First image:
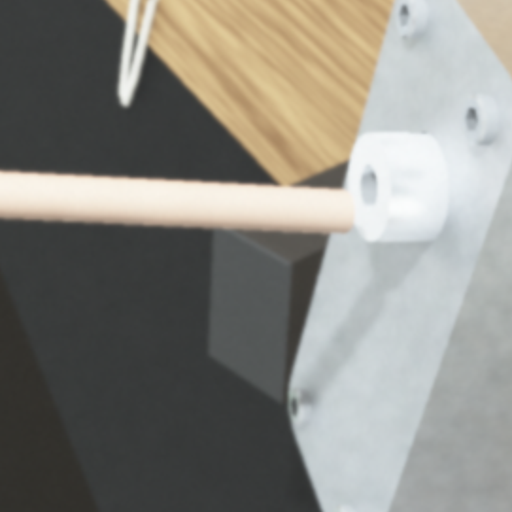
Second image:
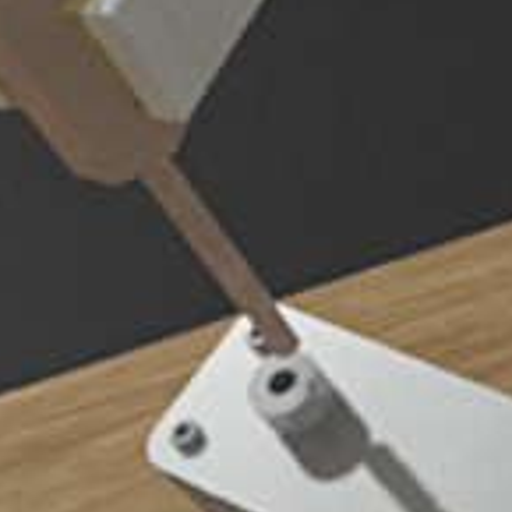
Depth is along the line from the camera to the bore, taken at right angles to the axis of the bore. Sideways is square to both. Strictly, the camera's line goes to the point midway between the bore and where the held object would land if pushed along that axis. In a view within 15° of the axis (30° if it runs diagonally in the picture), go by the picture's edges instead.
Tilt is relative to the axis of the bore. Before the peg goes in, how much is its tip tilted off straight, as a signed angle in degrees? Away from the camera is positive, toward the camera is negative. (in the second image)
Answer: -8.2°
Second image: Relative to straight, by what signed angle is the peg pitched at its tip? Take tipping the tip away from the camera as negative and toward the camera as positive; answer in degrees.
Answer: +8.2°
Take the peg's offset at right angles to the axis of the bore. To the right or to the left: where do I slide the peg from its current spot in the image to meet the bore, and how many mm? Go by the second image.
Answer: To the left, 3.4 mm
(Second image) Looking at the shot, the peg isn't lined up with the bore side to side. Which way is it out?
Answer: Right
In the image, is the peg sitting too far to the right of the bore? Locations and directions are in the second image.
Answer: Yes
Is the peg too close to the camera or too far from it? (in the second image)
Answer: Too far
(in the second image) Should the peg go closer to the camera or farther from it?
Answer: Closer
